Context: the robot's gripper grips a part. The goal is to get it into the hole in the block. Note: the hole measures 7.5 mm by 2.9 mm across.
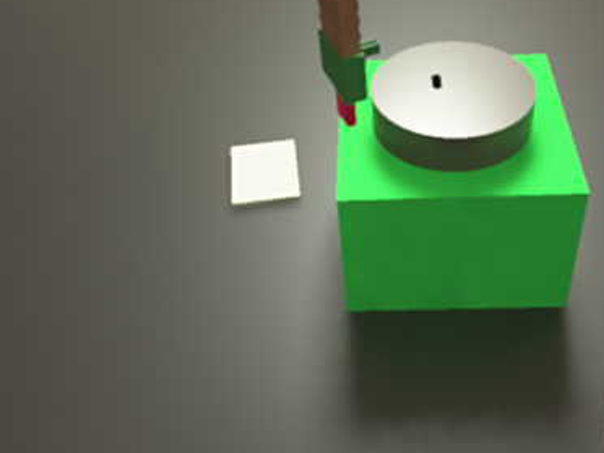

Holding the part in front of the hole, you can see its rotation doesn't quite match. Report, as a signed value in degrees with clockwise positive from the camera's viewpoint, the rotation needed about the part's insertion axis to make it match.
+23 degrees
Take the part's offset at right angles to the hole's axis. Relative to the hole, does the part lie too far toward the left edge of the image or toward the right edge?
It lies too far toward the left edge.
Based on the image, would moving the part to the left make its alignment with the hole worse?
Yes
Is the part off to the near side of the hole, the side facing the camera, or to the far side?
near
